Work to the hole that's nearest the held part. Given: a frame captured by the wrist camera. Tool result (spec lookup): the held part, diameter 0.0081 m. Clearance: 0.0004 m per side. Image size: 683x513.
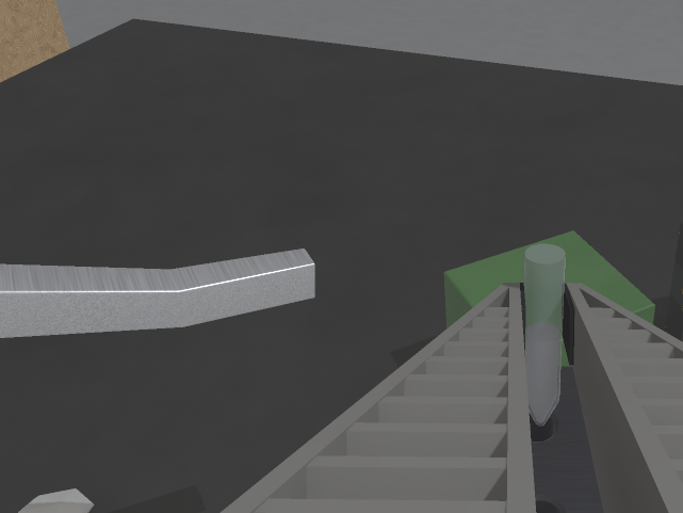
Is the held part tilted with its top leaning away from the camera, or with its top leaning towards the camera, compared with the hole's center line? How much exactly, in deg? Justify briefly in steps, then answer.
If it were straight, the held part would be seen about 42° from end-on
It's seen about 48° from end-on
Its top leans 48 - 42 = 6° away from the camera, so its leading end points towards the camera
Answer: away, 6°
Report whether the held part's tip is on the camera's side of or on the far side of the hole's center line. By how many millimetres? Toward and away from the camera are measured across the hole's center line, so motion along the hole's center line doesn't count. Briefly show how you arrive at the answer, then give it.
Leading end at x=540, y=423, hole at x=535, y=424
Gap along the axis ≈ 1.9 mm
Pushed straight in, it lands at x=540, y=428
Its miss has a component of 4.6 px towards the camera
Scale that way ≈ 3.43 px/mm
Offset = 4.6 / 3.43 = 1.3 mm
Answer: camera's side, 1.3 mm
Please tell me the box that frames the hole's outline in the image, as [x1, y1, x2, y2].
[515, 409, 555, 439]
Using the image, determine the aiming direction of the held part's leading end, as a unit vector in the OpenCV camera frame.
[0.00, 0.89, 0.45]
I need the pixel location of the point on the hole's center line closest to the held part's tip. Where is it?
x=535, y=418
